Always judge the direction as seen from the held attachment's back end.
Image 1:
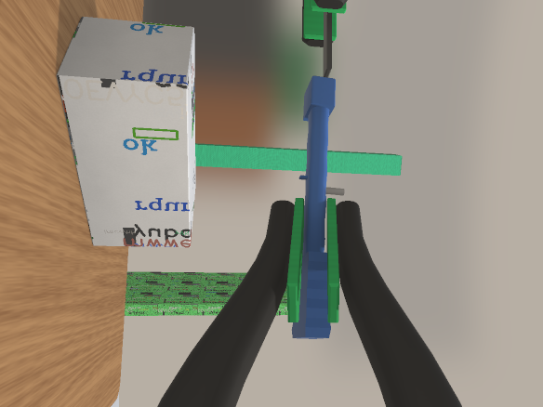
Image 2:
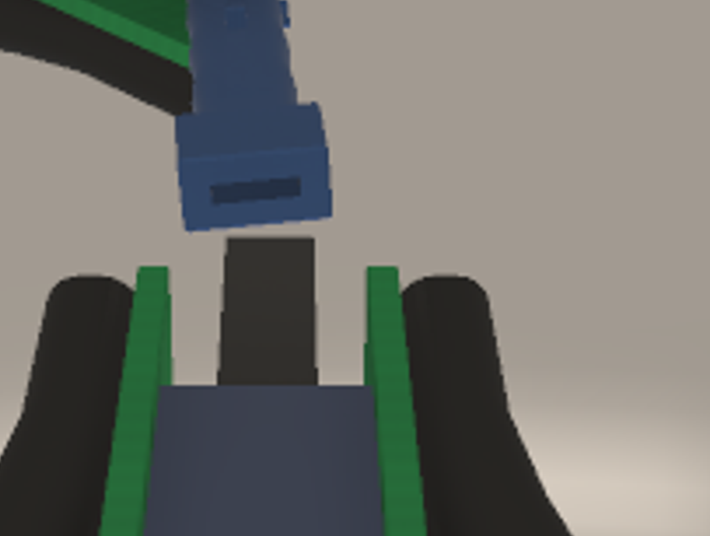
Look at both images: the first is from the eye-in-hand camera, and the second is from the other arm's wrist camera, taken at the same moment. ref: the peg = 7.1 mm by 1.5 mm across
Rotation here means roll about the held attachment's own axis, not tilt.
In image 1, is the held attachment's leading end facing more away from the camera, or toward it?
Away
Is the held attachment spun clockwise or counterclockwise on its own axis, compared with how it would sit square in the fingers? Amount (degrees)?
Clockwise, 13°
